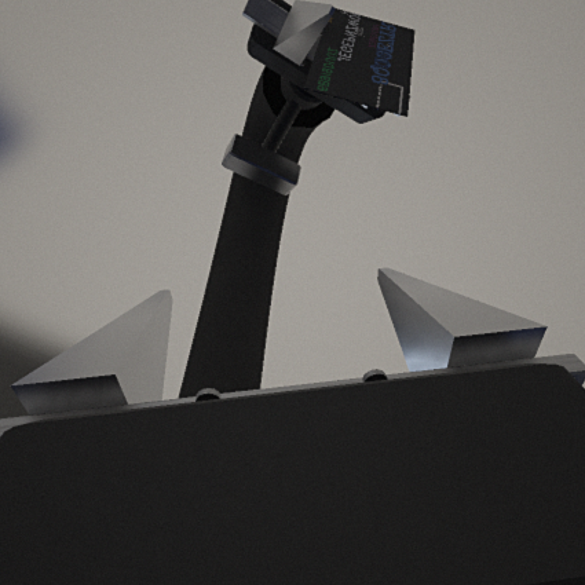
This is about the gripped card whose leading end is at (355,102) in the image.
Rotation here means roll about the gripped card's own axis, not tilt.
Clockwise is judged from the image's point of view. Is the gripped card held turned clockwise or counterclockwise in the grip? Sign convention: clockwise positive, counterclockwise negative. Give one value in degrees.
-18
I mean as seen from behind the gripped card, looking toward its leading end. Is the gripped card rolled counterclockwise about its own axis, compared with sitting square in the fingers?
No
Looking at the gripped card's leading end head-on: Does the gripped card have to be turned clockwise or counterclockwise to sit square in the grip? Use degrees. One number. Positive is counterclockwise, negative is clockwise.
-18
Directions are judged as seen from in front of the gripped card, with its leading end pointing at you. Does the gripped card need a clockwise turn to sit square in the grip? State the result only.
Yes
